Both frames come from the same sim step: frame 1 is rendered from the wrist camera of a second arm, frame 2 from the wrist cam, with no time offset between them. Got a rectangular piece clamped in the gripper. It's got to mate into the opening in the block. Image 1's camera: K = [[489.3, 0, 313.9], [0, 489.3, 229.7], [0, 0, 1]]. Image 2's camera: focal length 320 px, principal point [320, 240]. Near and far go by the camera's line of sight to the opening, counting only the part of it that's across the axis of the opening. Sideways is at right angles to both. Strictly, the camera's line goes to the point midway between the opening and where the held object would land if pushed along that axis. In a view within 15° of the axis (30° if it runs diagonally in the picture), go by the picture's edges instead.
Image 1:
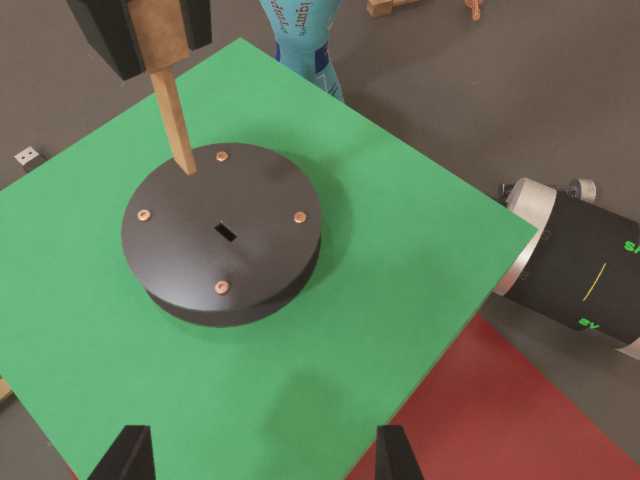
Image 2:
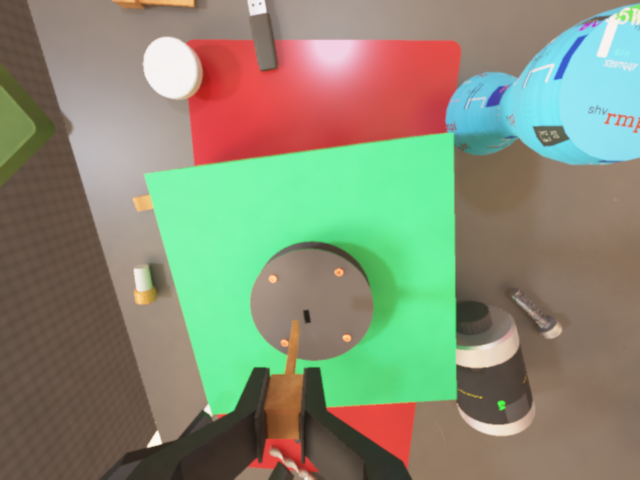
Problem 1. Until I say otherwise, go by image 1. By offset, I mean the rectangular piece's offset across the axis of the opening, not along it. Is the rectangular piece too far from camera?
Yes

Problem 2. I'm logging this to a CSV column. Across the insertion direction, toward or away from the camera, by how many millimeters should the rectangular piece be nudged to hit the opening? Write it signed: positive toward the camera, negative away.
9.3

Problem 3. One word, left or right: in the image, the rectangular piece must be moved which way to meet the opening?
right

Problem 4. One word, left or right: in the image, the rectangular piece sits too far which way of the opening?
left

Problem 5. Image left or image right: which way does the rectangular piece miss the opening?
Image left

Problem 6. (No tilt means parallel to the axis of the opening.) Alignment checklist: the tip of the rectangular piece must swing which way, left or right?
right

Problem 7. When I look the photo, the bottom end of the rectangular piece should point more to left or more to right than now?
right

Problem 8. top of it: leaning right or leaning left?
right

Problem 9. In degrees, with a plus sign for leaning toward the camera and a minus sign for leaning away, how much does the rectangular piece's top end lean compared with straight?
-2°

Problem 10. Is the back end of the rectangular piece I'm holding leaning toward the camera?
No.

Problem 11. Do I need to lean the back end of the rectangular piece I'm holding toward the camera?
Yes.

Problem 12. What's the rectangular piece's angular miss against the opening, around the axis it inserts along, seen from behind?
7 degrees clockwise

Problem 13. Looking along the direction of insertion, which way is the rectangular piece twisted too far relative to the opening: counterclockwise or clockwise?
clockwise
